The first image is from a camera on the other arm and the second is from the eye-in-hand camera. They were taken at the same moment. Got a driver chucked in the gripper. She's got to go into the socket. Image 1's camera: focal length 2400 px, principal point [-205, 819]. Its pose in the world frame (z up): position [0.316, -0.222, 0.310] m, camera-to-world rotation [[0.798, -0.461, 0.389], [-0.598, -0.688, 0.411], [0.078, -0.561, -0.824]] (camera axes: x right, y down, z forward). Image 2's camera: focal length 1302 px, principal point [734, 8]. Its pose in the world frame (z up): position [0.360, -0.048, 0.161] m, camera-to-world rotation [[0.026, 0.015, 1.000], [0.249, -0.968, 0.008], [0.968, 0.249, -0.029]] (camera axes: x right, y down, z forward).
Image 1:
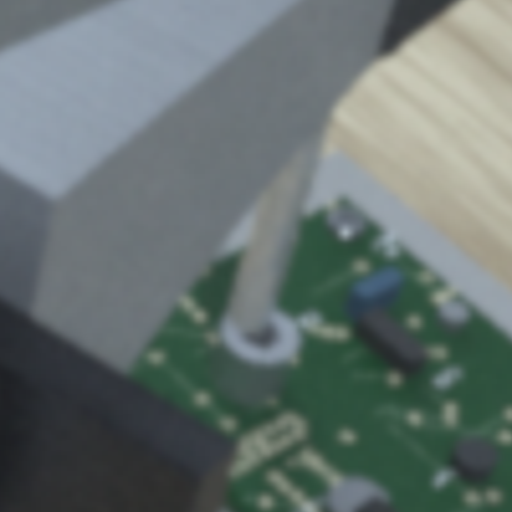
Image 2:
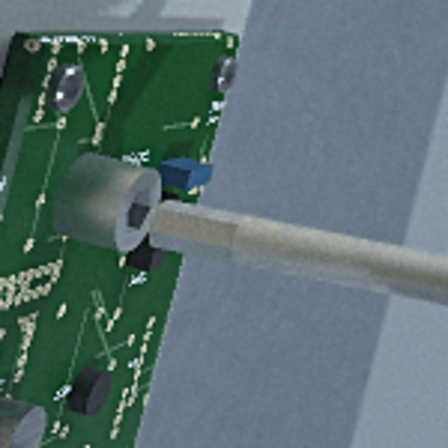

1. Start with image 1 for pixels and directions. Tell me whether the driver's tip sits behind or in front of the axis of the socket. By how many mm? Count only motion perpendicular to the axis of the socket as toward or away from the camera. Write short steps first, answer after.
Image 1: tip at [247, 321], socket at [260, 333]
Image 2: tip at [156, 222], socket at [139, 210]
Let g be the gap along the axis, d the offset away from image 1's camera, and s the offset to the right in image 1
s ≈ -2.0 mm
In image 1 it looks 1.0 mm out along the axis: 0.74 g + 0.67 d = 1.0
In image 2 it looks 0.8 mm across the axis (down is positive): -0.76 d + 0.66 s = 0.8
Solving: g = 3.9 mm, d = -2.8 mm
Final answer: In front, 2.8 mm
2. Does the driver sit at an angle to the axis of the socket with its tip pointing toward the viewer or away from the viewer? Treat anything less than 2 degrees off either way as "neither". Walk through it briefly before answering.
If it were straight, the driver would be seen about 48° from end-on
It's seen about 52° from end-on
Its back end leans 52 - 48 = 4° away from the viewer, so its tip points toward the viewer
Final answer: Toward
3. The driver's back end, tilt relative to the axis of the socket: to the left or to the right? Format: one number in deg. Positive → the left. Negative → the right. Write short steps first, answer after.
Tip at [247, 321]
20 mm back along its center line: [285, 193]
If it were straight, that would be at [286, 200]
The difference has a component of 2.7 px to the left
At about 8.35 px/mm, that's 2.7 / 8.35 = 0.3 mm
Its back end leans asin(0.3 / 20) = 1° that way, so its tip points to the right
Final answer: 1
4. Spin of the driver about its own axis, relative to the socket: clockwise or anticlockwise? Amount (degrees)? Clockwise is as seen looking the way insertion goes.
Anticlockwise, 12 degrees
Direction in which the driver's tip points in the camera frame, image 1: [-0.08, 0.61, 0.79]
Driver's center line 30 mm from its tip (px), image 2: [410, 273]
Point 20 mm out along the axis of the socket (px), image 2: [300, 253]
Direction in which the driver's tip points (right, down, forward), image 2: [-0.98, -0.20, -0.01]
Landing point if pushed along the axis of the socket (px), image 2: [124, 213]
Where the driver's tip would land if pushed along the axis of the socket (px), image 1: [240, 343]
